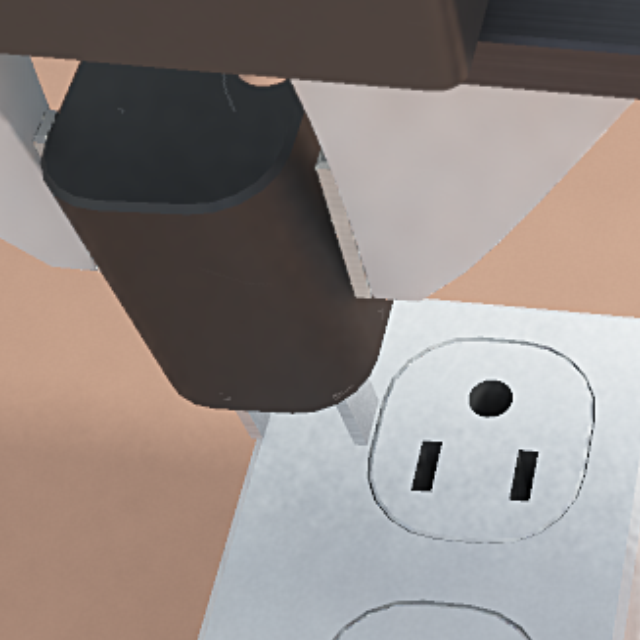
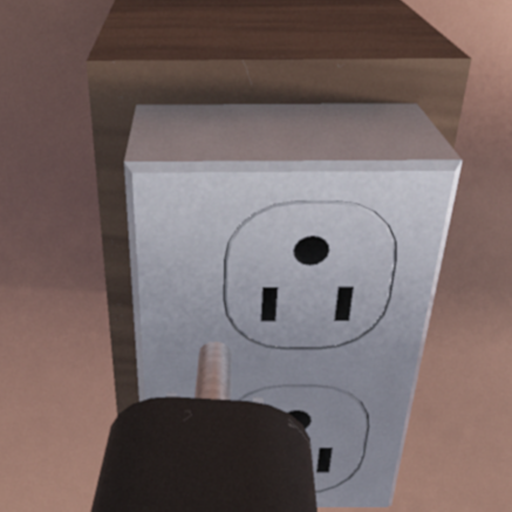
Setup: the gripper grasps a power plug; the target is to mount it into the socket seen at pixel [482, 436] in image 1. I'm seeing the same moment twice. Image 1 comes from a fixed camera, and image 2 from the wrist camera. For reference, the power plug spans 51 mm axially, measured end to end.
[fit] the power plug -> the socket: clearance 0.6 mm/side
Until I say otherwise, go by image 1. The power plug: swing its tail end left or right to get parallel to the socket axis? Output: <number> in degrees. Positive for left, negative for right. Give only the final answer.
-4
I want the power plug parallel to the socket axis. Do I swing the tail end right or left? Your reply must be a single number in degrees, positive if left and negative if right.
-4
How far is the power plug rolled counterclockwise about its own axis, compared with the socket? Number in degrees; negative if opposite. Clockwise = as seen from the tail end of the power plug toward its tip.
0
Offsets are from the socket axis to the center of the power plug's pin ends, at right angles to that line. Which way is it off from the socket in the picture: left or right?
Left
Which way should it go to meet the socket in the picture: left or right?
Right
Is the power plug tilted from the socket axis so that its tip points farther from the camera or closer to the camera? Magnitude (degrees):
Closer, 2°
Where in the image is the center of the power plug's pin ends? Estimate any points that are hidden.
(326, 384)
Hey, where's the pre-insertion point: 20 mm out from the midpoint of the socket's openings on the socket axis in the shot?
(463, 351)
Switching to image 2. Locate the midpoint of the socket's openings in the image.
(308, 279)
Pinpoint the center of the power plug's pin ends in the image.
(215, 382)
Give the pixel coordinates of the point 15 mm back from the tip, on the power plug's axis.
(209, 472)
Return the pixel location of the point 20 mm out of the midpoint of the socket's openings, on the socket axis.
(330, 368)
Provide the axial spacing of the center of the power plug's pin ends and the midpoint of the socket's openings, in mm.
17.7 mm
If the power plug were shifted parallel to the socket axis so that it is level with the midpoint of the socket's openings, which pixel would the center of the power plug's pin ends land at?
(212, 304)
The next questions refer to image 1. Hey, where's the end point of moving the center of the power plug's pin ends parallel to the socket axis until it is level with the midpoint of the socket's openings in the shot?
(353, 458)
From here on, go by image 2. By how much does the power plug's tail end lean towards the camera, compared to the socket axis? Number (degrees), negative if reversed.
1
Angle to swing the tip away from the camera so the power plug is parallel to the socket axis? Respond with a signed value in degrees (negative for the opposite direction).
-1
